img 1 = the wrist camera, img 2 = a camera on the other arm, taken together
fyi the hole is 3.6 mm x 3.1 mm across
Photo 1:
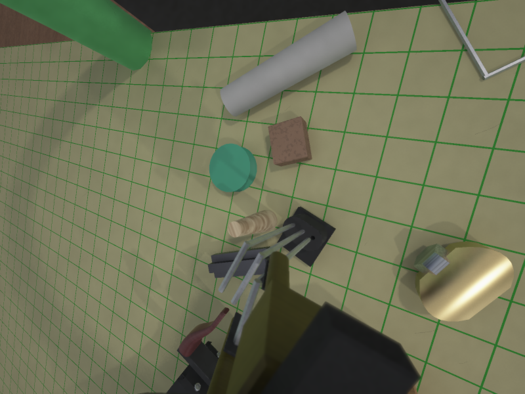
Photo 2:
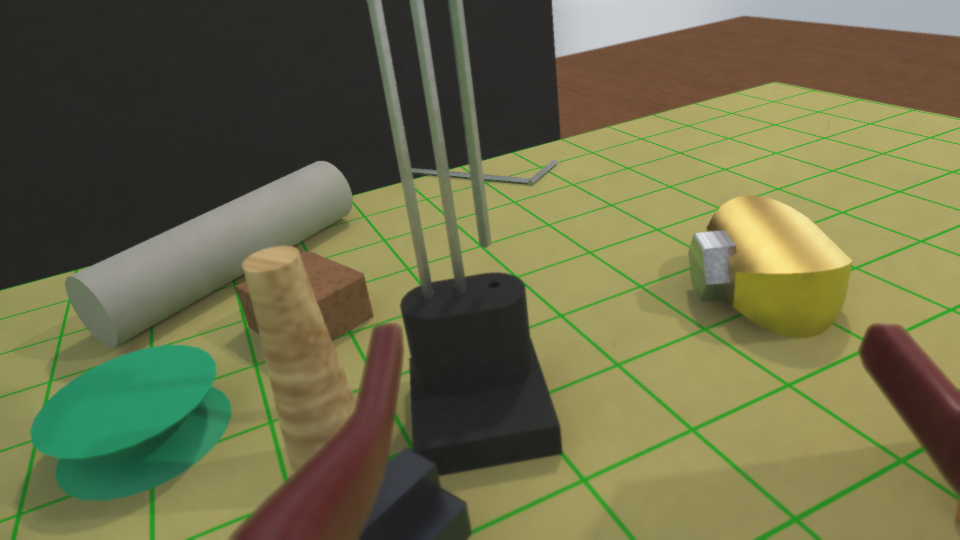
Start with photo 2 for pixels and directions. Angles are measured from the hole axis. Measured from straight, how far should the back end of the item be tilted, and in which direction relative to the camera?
2°, away from the camera
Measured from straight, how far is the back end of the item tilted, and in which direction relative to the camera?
2°, toward the camera
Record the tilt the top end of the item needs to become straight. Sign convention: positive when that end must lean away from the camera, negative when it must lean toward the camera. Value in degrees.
2°
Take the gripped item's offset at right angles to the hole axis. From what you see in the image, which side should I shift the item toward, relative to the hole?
The right
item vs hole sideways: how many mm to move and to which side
0.9 mm, right
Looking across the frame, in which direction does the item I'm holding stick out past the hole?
To the left.
